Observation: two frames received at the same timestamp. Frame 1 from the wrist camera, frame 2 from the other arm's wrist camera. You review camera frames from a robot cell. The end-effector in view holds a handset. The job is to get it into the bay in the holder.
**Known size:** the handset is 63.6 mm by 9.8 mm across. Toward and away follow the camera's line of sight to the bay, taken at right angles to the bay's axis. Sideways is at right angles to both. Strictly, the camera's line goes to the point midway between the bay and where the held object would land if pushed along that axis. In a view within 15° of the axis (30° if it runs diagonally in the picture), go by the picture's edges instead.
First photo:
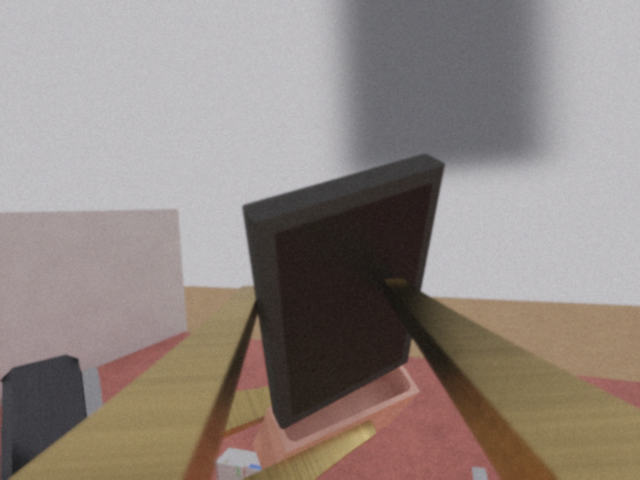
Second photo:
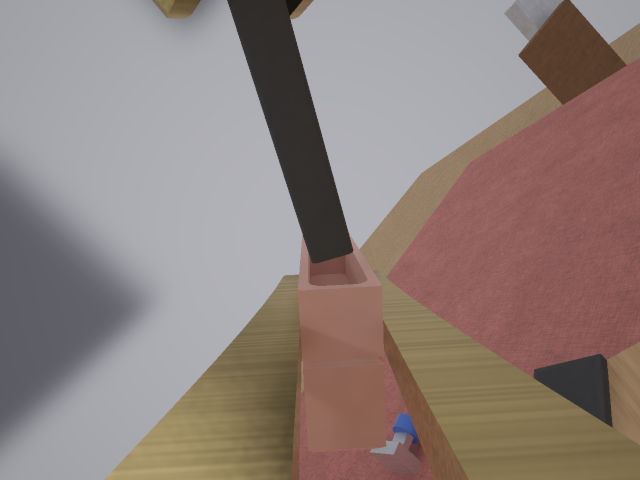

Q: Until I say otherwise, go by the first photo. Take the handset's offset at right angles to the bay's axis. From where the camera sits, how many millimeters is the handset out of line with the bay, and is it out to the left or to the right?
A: 5.5 mm, to the left

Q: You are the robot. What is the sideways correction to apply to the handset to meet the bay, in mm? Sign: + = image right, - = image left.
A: +5.5 mm

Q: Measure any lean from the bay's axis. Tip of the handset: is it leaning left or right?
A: Right.

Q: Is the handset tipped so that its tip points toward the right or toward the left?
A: Its tip points toward the right.

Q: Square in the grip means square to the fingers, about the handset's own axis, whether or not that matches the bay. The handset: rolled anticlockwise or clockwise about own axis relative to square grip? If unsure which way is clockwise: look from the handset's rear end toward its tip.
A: Anticlockwise

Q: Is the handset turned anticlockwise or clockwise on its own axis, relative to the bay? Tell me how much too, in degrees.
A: 1° anticlockwise

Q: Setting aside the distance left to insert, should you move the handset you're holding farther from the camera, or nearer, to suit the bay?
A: Farther
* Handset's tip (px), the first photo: (343, 384)
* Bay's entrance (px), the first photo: (349, 398)
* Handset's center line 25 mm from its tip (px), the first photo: (345, 346)
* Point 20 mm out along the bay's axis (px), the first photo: (364, 377)
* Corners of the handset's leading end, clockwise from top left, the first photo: (271, 410), (395, 346), (409, 361), (281, 430)
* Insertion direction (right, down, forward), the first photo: [-0.26, 0.72, 0.64]
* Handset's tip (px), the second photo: (321, 214)
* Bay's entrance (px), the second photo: (330, 253)
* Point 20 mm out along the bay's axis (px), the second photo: (327, 190)
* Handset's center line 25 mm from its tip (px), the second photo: (296, 131)
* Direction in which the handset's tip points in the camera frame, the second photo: [0.28, 0.89, 0.36]
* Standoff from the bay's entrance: 13.5 mm
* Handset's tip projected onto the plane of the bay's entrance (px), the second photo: (323, 258)
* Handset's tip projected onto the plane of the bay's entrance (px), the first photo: (334, 398)
